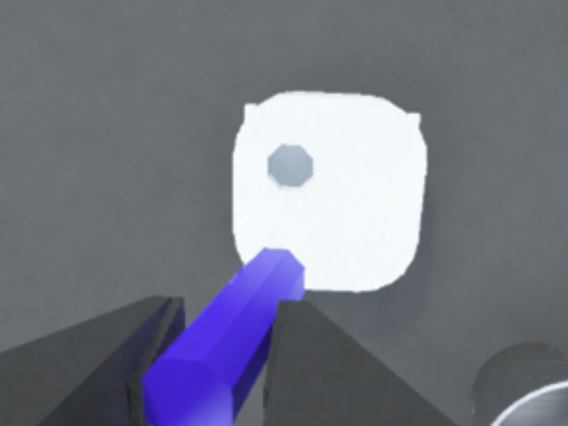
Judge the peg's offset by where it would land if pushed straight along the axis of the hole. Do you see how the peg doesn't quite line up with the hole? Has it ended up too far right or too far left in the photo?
It's ended up too far left.

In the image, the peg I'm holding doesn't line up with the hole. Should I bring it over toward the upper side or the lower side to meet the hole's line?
upper

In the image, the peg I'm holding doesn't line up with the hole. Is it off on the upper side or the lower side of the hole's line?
lower

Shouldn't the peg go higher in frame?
Yes

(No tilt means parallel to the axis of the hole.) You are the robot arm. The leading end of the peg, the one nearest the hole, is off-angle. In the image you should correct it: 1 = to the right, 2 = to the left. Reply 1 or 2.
2
